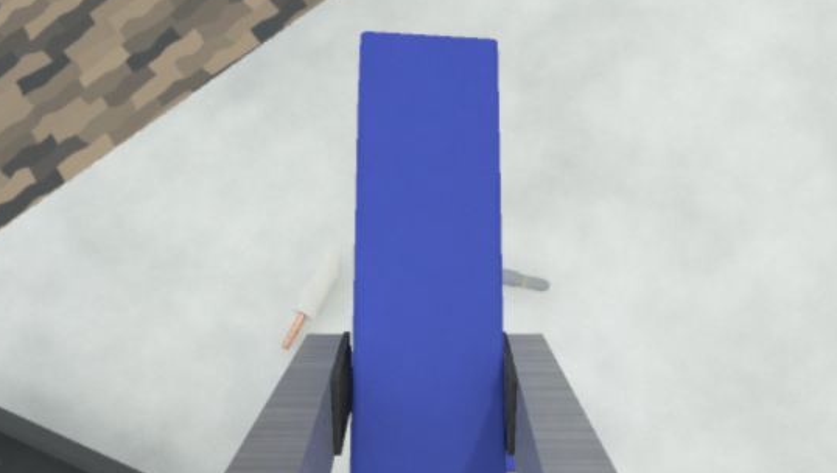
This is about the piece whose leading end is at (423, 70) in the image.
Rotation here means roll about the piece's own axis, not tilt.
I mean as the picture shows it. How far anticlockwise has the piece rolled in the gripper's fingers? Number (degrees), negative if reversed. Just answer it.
-6
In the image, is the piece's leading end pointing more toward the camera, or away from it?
Away
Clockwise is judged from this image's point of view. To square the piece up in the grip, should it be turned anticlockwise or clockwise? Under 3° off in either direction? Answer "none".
Anticlockwise
